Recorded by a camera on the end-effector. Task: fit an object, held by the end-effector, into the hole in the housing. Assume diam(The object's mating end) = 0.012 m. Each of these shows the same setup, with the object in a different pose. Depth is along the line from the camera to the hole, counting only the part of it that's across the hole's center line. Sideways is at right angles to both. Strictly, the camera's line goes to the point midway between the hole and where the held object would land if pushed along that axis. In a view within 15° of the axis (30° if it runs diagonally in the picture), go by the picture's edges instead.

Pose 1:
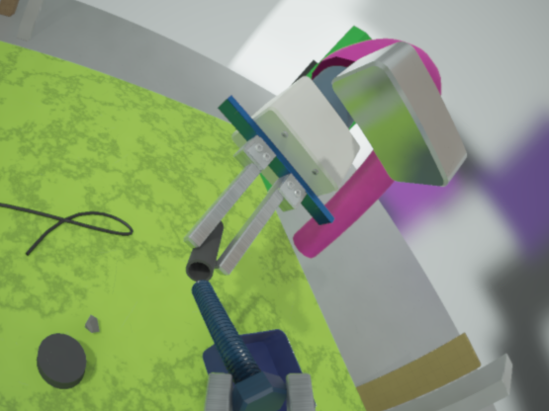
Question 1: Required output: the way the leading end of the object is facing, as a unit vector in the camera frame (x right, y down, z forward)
[-0.47, -0.38, 0.80]

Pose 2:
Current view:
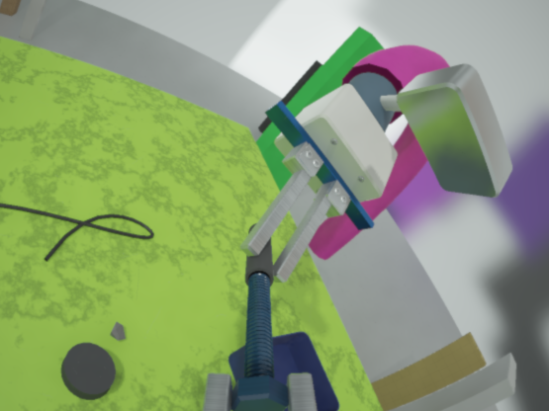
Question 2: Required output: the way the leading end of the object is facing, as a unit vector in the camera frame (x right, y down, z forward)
[-0.05, -0.43, 0.90]

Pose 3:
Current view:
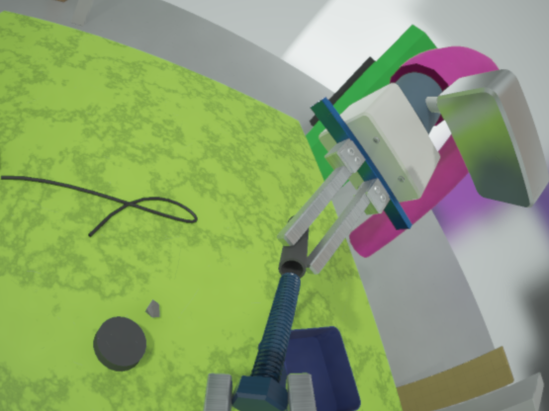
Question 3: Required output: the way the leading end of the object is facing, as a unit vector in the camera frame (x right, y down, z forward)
[0.18, -0.44, 0.88]
